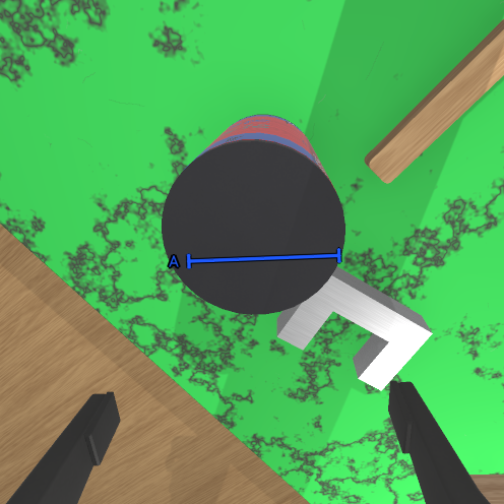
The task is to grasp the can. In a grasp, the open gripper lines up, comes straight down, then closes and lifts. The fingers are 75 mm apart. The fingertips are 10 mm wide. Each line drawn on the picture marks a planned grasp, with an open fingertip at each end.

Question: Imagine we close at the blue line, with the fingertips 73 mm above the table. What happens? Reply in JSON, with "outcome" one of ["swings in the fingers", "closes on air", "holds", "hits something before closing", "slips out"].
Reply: {"outcome": "slips out"}
